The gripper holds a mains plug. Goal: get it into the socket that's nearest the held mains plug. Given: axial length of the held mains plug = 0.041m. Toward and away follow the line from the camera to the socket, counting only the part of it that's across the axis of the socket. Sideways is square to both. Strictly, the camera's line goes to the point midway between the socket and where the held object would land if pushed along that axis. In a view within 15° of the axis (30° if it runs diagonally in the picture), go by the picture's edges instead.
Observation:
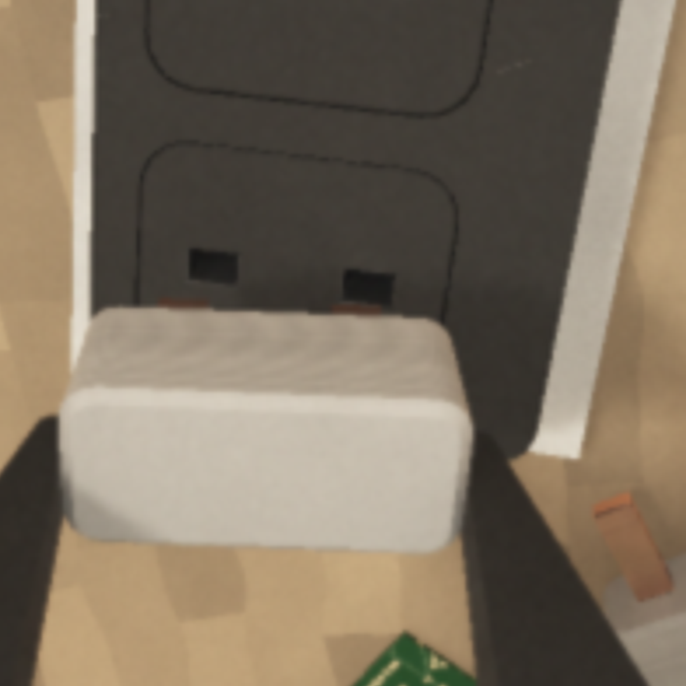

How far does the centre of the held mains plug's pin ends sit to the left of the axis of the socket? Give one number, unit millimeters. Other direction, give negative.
0.5
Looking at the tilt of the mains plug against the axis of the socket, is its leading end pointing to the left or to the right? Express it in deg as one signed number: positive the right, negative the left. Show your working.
Leading end at x=269, y=314
30 mm back along its center line: x=265, y=428
If it were straight, that would be at x=224, y=419
The difference has a component of 41.6 px to the right
At about 9.2 px/mm, that's 41.6 / 9.2 = 4.5 mm
Its rear end leans asin(4.5 / 30) = 9° that way, so its leading end points to the left
Answer: -9
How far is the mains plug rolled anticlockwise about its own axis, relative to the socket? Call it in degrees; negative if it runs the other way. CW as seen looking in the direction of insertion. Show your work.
Across its leading end, its midline runs from x=160, y=310 to x=379, y=318
Matched to the socket, that would run from x=160, y=306 to x=379, y=322
So it's rolled about 2° anticlockwise
Answer: 2
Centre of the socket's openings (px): x=289, y=278
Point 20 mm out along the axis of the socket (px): x=265, y=334
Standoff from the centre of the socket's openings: 15.8 mm
